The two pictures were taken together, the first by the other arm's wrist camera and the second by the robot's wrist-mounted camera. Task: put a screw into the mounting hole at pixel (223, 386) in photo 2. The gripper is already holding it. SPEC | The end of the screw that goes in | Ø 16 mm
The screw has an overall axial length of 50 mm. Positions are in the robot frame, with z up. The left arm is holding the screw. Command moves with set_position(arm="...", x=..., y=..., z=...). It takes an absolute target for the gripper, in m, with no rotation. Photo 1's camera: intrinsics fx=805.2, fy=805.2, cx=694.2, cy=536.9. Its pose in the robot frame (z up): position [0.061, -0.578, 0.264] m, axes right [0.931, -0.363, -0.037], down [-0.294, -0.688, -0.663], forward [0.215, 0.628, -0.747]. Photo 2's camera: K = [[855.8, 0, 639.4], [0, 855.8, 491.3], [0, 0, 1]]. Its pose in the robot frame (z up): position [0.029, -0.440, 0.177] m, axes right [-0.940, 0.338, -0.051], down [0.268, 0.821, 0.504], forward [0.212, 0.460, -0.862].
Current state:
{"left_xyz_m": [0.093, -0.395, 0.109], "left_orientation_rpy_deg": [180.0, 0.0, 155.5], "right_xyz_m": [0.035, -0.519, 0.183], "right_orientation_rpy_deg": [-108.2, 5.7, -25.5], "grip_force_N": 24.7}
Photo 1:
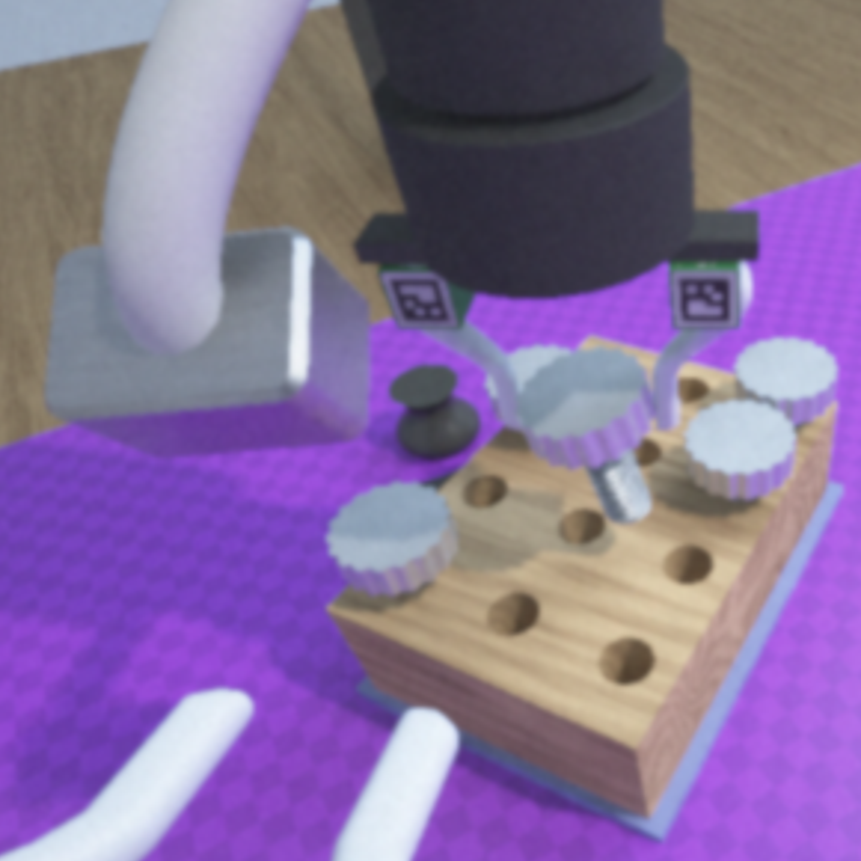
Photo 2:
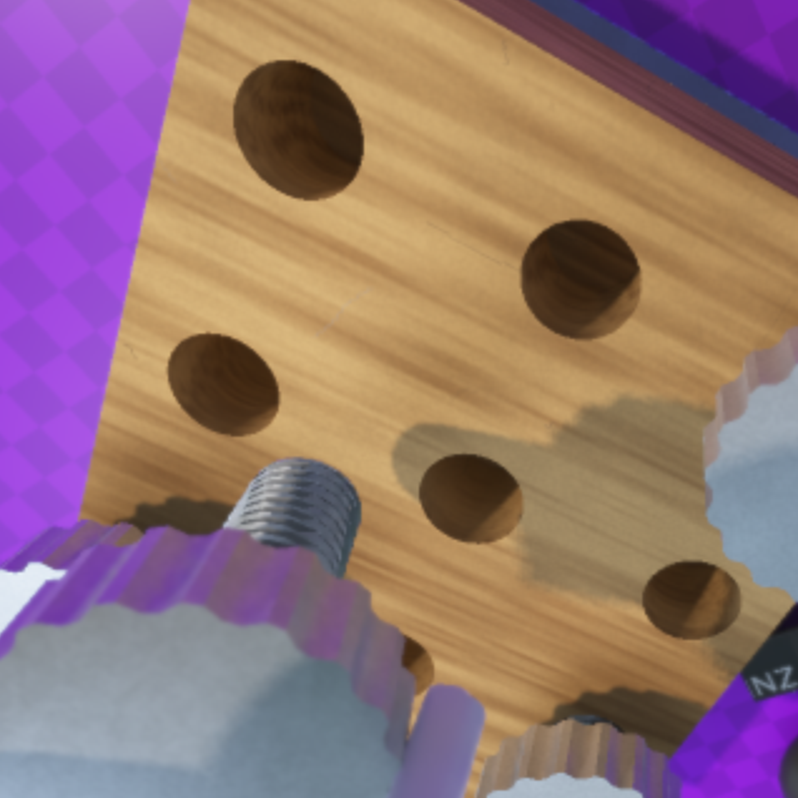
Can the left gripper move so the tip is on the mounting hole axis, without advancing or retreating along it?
set_position(arm="left", x=0.107, y=-0.410, z=0.109)
